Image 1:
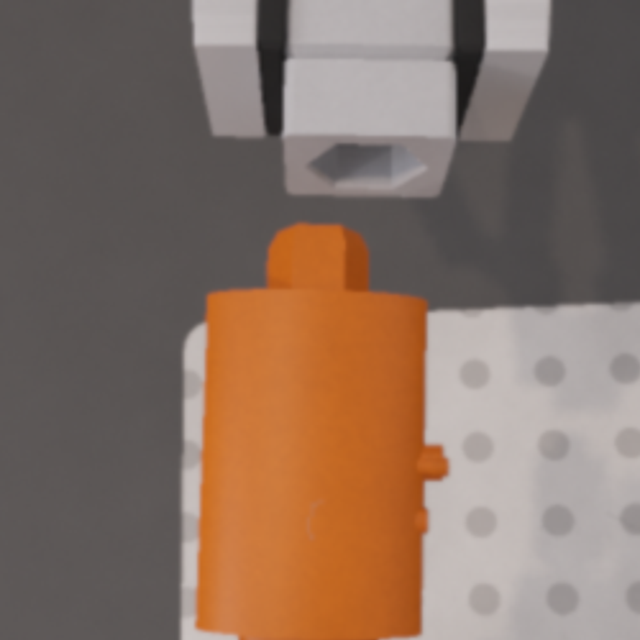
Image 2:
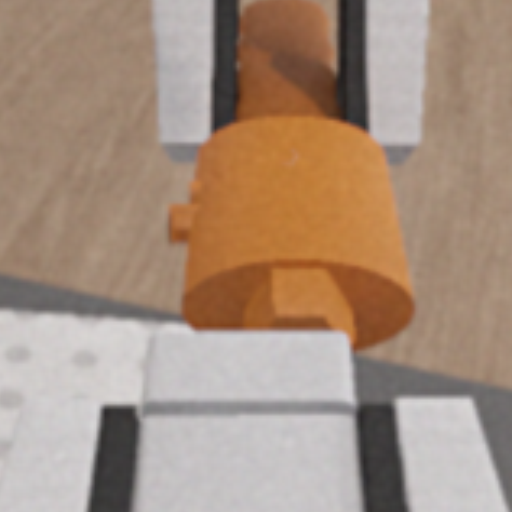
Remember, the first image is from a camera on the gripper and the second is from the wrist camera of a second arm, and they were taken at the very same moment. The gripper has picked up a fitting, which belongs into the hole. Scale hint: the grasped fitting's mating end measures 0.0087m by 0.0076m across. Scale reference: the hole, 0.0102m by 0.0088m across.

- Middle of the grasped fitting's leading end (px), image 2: x=300, y=350
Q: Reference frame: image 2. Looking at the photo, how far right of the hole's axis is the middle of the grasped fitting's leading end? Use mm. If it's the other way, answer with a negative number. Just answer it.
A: 4
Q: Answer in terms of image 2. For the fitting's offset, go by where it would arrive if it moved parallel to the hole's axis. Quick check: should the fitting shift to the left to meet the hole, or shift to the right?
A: It should shift to the left.
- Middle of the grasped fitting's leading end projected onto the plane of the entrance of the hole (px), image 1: x=320, y=169
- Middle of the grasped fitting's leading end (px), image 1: x=319, y=233
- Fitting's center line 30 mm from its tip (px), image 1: x=309, y=583
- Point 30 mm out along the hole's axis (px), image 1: x=363, y=510
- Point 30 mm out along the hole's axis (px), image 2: x=248, y=172
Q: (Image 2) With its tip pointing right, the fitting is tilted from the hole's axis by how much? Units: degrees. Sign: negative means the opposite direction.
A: 0
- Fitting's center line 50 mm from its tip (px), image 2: x=287, y=95
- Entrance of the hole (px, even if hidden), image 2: x=247, y=401
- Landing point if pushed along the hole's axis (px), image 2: x=302, y=406
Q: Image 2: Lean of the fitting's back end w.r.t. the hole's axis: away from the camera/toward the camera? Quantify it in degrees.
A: Away, 7 degrees
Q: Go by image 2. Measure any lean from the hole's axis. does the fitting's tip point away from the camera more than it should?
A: no
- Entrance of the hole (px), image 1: x=366, y=167
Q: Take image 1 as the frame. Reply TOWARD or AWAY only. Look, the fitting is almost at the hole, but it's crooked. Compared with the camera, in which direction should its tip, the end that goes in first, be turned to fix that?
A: AWAY
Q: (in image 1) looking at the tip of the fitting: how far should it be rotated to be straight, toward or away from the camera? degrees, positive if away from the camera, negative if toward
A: +7°
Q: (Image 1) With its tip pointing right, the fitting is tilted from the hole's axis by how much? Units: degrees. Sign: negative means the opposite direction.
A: 1
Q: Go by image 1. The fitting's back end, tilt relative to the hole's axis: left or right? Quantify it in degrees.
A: Left, 1 degree
